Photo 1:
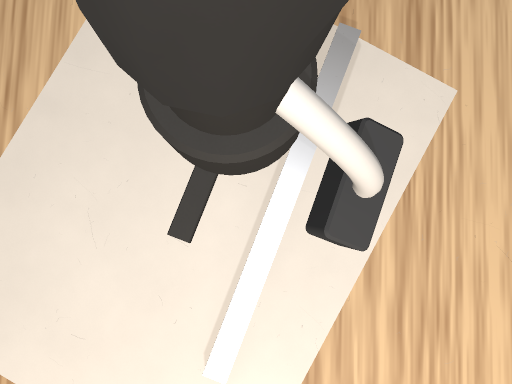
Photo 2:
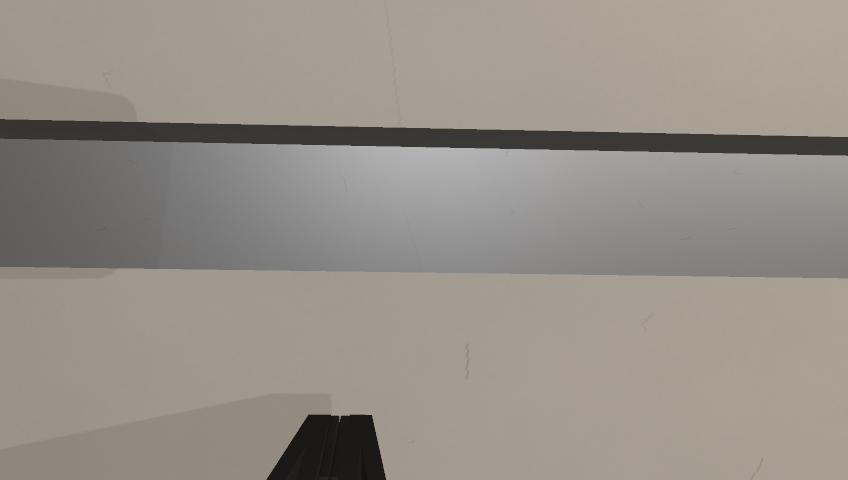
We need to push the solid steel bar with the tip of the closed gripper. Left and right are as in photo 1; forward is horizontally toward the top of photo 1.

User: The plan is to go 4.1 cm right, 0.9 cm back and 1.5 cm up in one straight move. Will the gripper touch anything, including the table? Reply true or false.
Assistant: false
